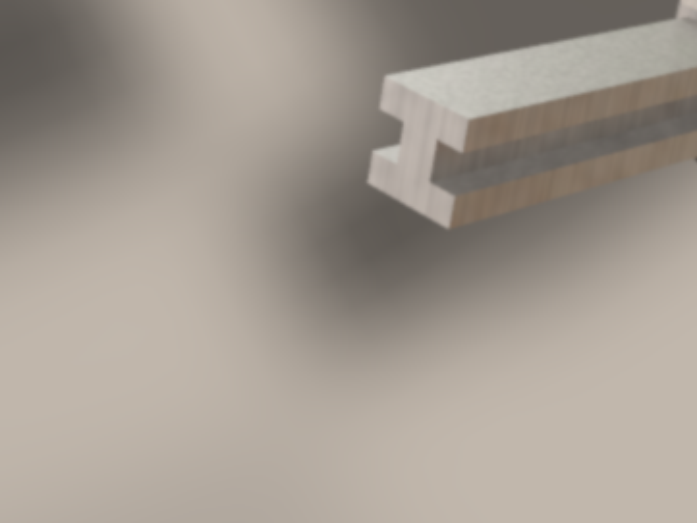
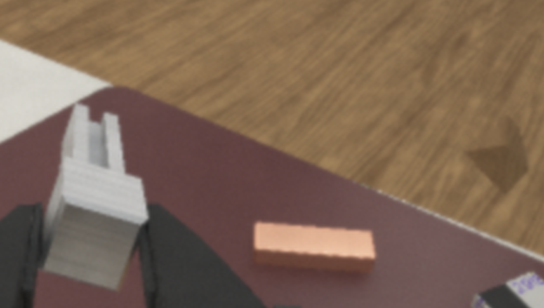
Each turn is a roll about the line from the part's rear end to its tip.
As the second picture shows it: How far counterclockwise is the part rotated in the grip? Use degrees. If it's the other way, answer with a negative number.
-18

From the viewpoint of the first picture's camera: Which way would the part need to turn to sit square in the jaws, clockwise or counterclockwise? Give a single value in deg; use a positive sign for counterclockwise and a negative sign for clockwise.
-18

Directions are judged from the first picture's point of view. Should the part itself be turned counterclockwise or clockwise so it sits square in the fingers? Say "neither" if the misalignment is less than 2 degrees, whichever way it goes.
Clockwise
